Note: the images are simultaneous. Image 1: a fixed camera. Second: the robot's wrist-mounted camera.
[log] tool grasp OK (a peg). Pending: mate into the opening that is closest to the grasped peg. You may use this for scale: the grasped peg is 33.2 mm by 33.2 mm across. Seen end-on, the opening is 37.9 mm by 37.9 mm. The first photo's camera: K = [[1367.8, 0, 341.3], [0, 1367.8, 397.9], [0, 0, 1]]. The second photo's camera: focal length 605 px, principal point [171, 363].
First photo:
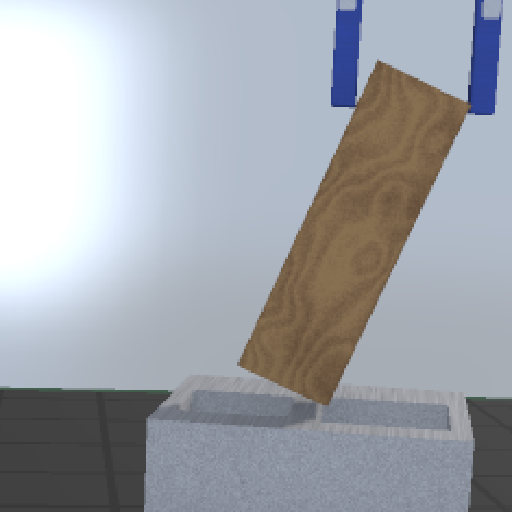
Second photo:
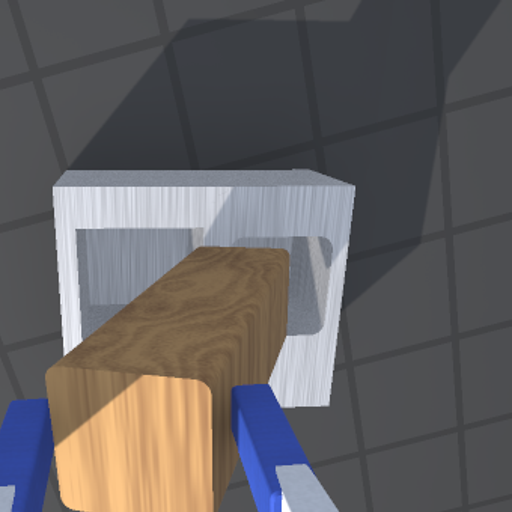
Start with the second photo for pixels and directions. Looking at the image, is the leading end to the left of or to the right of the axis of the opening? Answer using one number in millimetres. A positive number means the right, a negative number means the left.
-16

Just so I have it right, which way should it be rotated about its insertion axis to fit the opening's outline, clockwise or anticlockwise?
Clockwise

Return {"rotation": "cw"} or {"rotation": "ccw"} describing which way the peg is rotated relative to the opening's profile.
{"rotation": "ccw"}

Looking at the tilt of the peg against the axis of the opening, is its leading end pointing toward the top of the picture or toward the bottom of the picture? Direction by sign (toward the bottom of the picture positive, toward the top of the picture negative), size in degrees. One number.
0

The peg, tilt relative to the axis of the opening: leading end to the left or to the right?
right
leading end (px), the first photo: [285, 377]
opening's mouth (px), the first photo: [237, 402]
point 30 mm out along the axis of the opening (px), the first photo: [241, 317]
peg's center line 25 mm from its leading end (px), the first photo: [315, 312]
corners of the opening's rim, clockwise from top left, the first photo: [192, 389], [296, 396], [287, 417], [173, 409]
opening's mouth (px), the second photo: [278, 288]
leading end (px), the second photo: [240, 294]
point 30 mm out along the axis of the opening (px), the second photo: [300, 313]
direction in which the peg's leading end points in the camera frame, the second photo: [0.30, -0.38, 0.87]
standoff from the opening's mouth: 10 mm
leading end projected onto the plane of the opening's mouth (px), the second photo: [235, 286]
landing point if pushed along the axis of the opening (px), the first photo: [283, 406]

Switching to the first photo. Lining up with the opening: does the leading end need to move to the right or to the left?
left

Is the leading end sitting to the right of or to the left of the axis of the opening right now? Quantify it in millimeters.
16 mm right
